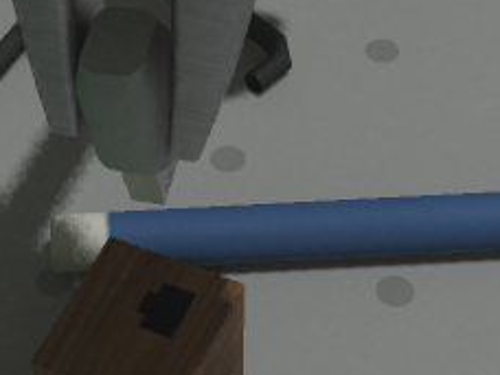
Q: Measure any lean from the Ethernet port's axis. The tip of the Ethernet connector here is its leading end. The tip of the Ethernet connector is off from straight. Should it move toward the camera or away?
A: toward
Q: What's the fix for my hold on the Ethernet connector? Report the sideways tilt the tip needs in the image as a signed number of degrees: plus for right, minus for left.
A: -7°
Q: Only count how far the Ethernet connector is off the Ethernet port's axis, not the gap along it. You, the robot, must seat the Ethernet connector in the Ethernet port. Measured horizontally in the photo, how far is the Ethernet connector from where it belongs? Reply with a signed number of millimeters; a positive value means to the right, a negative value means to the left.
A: -0.9 mm
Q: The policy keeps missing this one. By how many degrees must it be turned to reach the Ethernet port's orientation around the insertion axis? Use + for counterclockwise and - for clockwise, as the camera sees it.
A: -9°
